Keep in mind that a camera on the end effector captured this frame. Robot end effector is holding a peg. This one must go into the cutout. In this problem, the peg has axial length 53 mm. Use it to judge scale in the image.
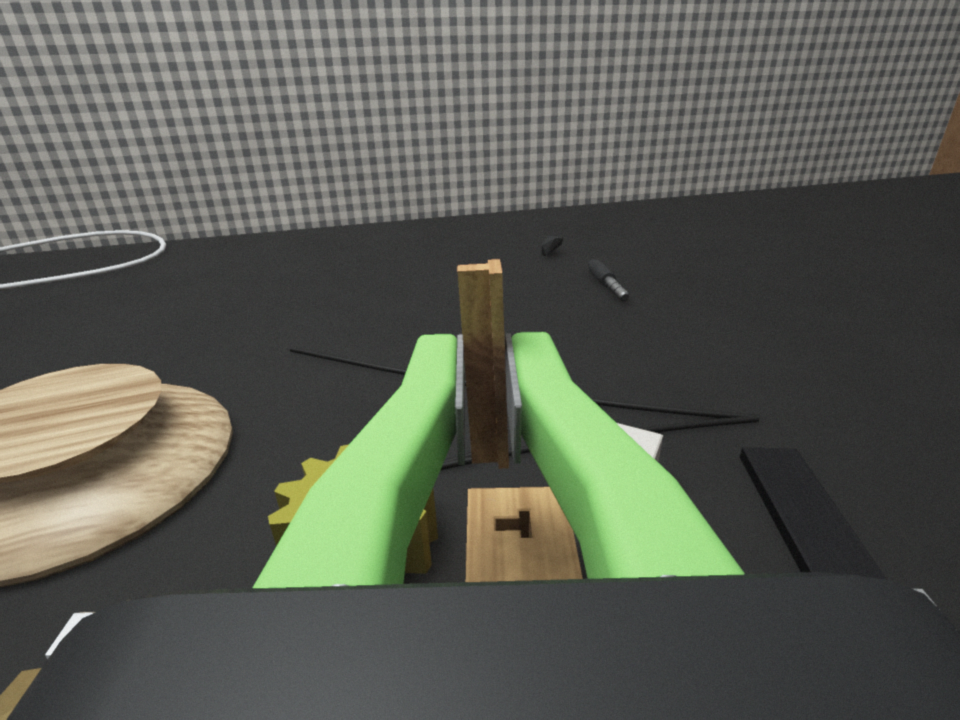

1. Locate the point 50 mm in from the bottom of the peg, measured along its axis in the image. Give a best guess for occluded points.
(480, 279)

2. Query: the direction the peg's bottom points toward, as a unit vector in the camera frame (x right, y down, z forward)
[0.05, 0.88, 0.47]

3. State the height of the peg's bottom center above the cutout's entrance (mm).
22 mm

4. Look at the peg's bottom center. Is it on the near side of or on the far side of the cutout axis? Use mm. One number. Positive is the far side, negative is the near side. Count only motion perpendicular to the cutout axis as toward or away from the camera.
2

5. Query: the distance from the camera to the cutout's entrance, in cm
16.0 cm

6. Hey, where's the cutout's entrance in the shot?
(513, 523)

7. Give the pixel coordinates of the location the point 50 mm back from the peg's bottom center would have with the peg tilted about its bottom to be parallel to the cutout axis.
(485, 281)

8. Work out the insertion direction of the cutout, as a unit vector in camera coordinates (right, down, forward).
[0.03, 0.87, 0.49]

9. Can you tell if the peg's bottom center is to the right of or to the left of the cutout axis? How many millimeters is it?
left, 6 mm

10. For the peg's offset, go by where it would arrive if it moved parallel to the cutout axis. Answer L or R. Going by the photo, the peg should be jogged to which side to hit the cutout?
R

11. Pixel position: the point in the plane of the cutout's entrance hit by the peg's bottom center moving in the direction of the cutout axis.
(491, 517)

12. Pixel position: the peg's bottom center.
(489, 457)

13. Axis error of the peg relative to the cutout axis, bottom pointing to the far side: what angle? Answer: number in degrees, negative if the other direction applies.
-2

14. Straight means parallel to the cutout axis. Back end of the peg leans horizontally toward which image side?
Left

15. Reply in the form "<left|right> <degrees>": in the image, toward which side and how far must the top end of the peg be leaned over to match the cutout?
right 2

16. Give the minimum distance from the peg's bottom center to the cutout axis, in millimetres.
7 mm
